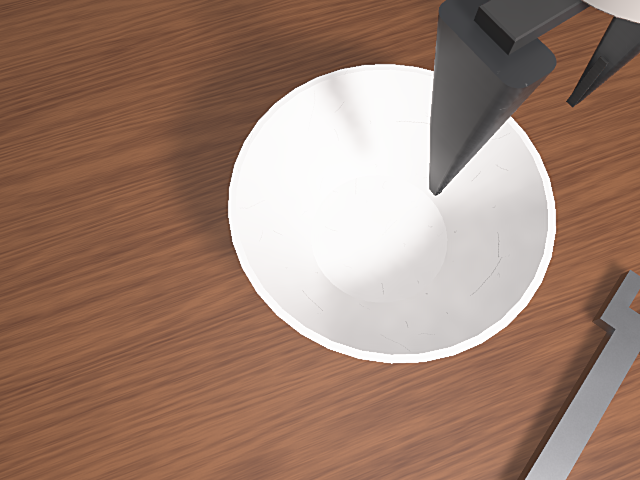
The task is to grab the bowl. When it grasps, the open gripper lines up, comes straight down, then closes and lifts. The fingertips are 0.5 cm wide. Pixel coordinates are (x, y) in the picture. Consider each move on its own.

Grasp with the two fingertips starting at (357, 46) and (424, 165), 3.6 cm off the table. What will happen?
It swings in the fingers, since they grip too far from its center of mass.

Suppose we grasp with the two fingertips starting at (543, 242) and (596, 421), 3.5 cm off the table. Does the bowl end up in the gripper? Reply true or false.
false

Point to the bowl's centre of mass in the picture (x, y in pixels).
(383, 222)
